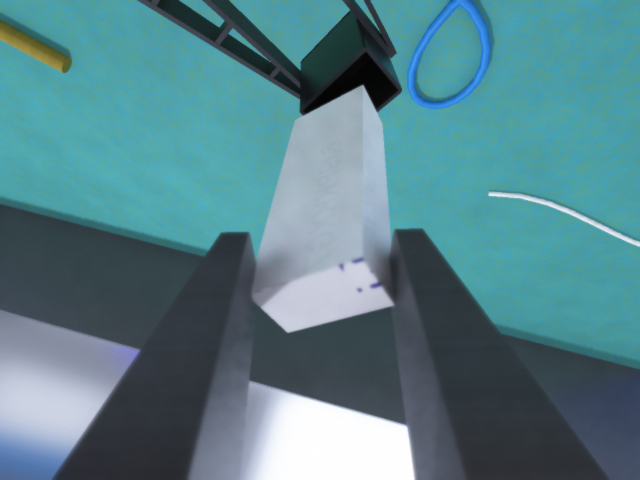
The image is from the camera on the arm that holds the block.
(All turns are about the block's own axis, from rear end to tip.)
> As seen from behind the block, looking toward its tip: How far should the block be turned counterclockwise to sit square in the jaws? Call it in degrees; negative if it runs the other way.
-29
